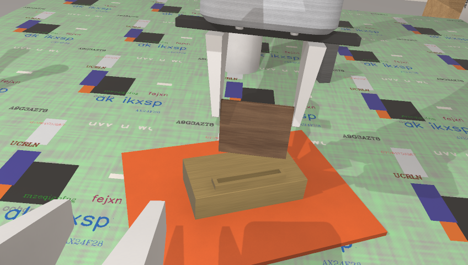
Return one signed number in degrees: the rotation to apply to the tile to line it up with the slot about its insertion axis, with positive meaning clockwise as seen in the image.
-25
